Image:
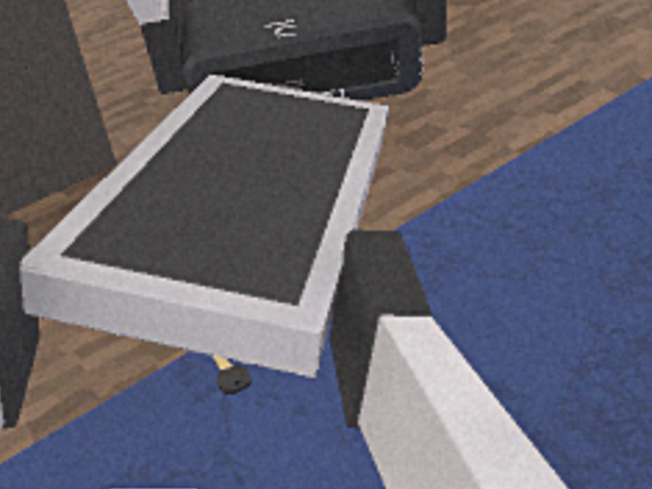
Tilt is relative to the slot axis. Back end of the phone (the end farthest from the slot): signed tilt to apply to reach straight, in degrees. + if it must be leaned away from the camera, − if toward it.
17°

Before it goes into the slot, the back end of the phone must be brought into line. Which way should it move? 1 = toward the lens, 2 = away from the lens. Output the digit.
2

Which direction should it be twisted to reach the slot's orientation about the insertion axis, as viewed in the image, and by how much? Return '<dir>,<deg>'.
counterclockwise,14

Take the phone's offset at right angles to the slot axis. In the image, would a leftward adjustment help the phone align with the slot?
No

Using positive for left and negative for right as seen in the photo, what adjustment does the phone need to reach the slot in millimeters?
-4.3 mm

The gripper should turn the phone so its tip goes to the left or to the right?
So the tip goes to the left.

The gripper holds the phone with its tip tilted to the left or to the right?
The tip is tilted to the right.

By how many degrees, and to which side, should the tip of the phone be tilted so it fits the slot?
14° to the left

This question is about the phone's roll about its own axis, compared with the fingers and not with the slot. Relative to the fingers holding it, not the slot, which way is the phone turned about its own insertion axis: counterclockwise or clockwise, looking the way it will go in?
Clockwise

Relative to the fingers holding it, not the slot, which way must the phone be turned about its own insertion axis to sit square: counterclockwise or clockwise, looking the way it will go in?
Counterclockwise

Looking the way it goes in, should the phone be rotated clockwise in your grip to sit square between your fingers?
No
